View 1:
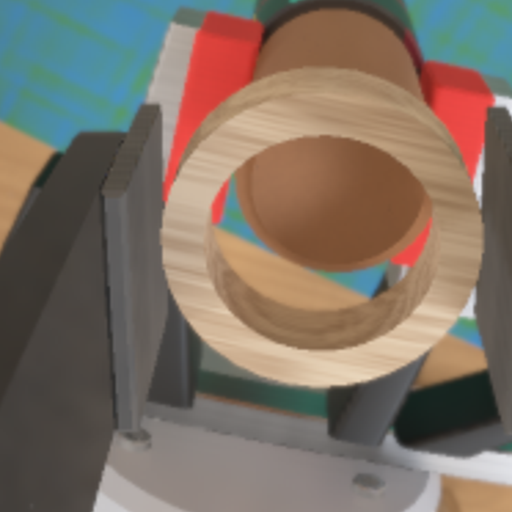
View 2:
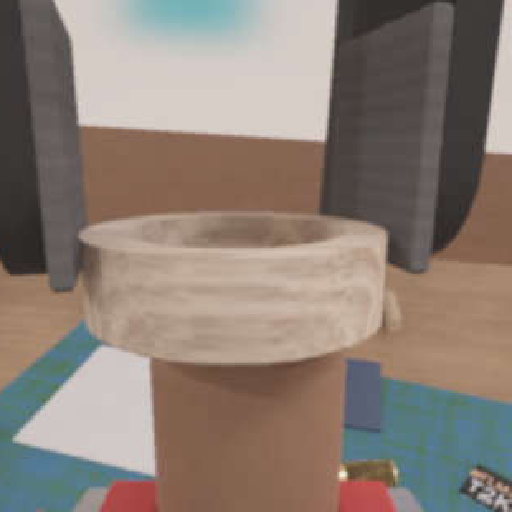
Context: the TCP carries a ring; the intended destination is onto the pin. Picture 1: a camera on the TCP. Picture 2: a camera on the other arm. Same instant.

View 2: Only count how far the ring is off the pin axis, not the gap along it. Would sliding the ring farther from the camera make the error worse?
No

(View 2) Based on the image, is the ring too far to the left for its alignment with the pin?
Yes
